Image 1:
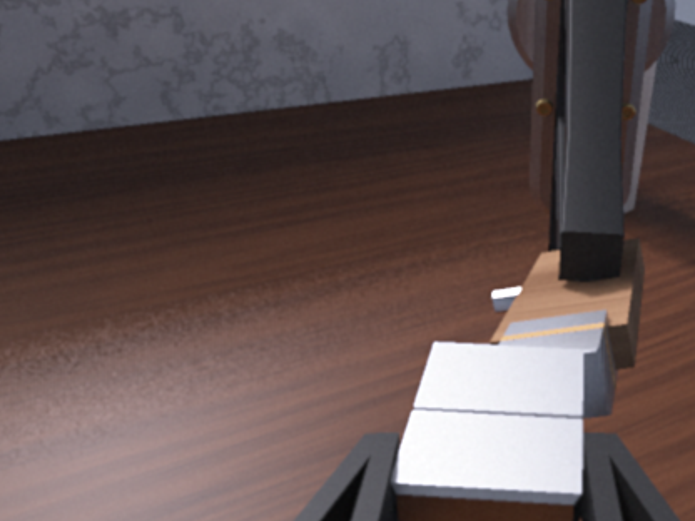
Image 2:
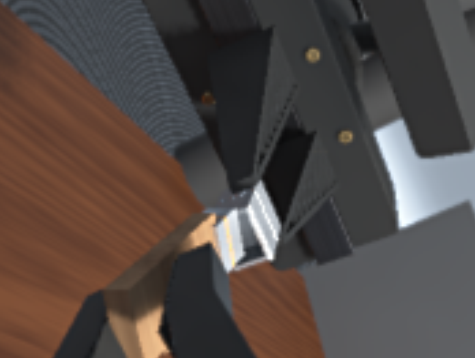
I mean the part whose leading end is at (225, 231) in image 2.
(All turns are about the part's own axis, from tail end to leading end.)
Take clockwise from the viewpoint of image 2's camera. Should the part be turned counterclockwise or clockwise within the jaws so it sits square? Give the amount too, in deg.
counterclockwise, 16.7 degrees
